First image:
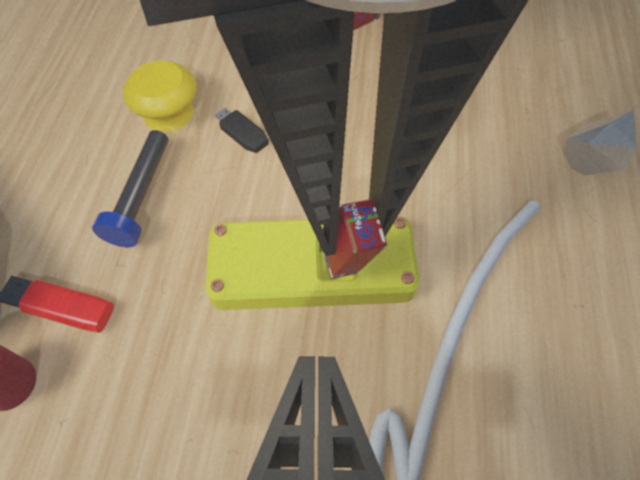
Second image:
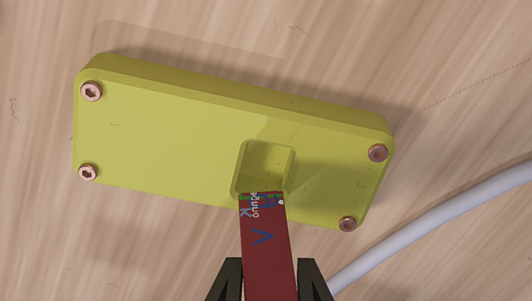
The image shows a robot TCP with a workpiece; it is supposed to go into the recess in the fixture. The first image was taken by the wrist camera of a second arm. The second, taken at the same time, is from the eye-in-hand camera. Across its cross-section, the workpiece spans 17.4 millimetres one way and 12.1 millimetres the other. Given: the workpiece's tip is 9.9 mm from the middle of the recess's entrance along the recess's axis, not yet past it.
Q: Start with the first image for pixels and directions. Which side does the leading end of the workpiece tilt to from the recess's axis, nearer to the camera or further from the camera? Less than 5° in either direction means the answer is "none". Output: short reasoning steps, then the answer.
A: Leading end at x=338, y=256
30 mm back along its center line: x=356, y=234
If it were straight, that would be at x=340, y=217
The difference has a component of 14.2 px nearer to the camera
At about 2.41 px/mm, that's 14.2 / 2.41 = 5.9 mm
Its rear end leans asin(5.9 / 30) = 11° that way, so its leading end points further from the camera
Answer: further
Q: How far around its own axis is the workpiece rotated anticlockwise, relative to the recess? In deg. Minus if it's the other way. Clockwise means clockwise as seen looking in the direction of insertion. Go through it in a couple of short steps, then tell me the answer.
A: Across its leading end, its midline runs from x=333, y=238 to x=343, y=275
Matched to the recess, that would run from x=337, y=238 to x=339, y=275
So it's rolled about 13° anticlockwise
Answer: 13
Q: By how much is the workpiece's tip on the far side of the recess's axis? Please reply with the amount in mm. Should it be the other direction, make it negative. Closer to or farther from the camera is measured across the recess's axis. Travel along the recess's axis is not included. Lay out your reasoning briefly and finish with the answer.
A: The first image: leading end at x=338, y=256, recess at x=336, y=257
The second image: leading end at x=260, y=209, recess at x=264, y=174
Let g be the gap along the axis, d the offset away from the first image's camera, and s the offset to the right in the first image
s ≈ 0.8 mm
In the first image it looks 0.3 mm out along the axis: 0.47 g + 0.89 d = 0.3
In the second image it looks 9.7 mm out along the axis: 0.58 g - 0.78 d + 0.24 s = 9.7
Solving: g = 9.9 mm, d = -4.9 mm
Answer: -4.9
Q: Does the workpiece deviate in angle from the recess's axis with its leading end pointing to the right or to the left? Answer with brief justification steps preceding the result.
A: Leading end at x=338, y=256
30 mm back along its center line: x=356, y=234
If it were straight, that would be at x=340, y=217
The difference has a component of 16.5 px to the right
At about 2.83 px/mm, that's 16.5 / 2.83 = 5.8 mm
Its rear end leans asin(5.8 / 30) = 11° that way, so its leading end points to the left
Answer: left
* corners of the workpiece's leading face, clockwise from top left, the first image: x=321, y=241, x=345, y=236, x=355, y=272, x=331, y=278
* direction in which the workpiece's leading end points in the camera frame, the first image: [-0.16, 0.28, 0.94]
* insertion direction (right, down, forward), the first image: [0.02, 0.48, 0.87]
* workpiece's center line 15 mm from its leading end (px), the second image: x=265, y=255
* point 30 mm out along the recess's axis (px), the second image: x=260, y=246
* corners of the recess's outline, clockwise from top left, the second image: x=247, y=141, x=297, y=152, x=280, y=205, x=233, y=196
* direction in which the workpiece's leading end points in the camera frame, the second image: [-0.09, -0.73, 0.68]
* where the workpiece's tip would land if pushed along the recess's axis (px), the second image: x=261, y=188
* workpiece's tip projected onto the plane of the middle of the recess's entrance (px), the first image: x=337, y=267
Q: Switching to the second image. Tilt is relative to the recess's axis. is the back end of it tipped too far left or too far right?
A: right
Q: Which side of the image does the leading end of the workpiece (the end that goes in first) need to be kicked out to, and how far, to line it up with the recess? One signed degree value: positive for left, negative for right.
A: -7°
